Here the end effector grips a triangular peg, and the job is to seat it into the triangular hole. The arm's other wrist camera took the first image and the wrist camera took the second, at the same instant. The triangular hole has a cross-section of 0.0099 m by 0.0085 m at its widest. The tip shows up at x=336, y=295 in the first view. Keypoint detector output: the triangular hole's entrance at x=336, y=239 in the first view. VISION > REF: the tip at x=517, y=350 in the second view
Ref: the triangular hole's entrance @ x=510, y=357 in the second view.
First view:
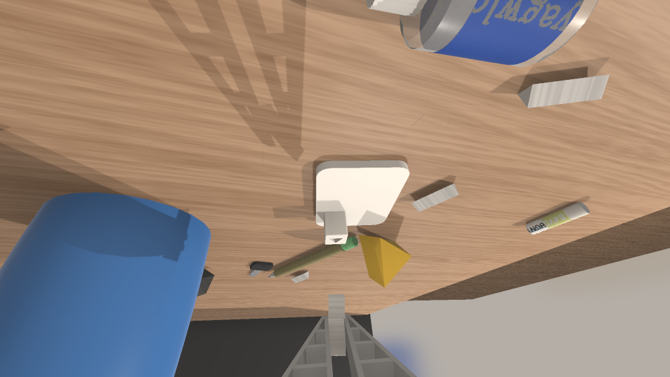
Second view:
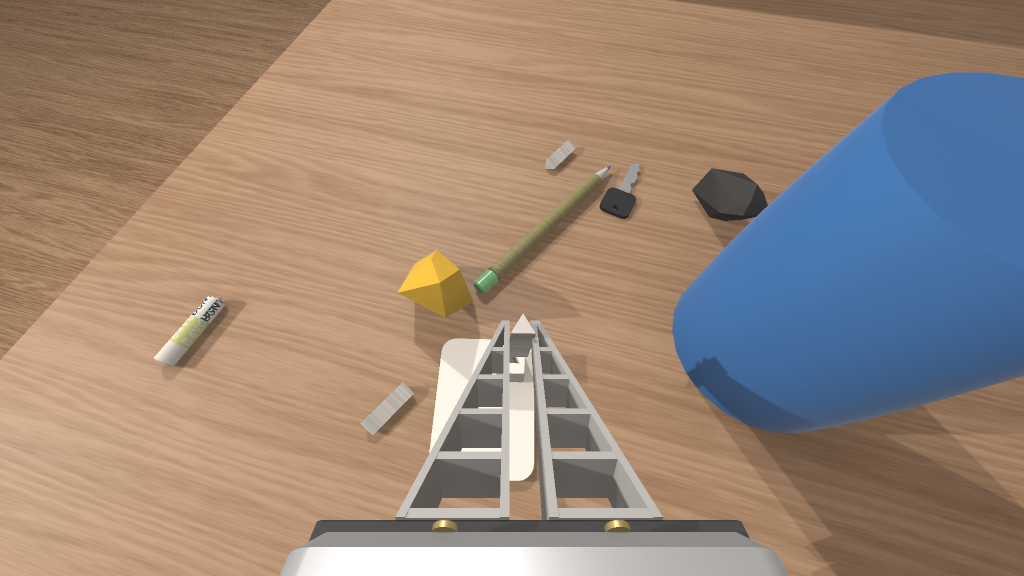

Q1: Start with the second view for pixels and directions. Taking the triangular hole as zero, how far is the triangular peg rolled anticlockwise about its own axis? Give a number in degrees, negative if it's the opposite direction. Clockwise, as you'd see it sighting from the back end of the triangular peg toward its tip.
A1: 2
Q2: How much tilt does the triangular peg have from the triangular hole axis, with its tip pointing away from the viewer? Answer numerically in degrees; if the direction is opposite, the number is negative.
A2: 1
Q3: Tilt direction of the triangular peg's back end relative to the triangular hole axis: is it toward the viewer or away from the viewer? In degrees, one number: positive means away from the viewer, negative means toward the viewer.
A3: -1
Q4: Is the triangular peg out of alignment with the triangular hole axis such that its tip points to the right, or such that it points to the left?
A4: left
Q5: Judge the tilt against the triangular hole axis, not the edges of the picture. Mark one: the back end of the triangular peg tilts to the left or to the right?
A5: right
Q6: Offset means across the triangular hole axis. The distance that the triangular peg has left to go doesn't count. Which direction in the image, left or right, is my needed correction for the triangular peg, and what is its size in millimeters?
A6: Left, 2.9 mm
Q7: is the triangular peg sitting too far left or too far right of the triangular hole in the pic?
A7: too far right
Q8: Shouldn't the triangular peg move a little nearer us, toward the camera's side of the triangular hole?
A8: No
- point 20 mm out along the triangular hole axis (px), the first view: x=338, y=269
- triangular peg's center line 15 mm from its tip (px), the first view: x=336, y=324
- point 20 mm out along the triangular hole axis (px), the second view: x=510, y=345
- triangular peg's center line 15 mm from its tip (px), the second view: x=520, y=339
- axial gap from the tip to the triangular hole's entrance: 37.3 mm
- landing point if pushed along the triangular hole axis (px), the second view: x=515, y=373
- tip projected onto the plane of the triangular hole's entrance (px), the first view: x=332, y=235
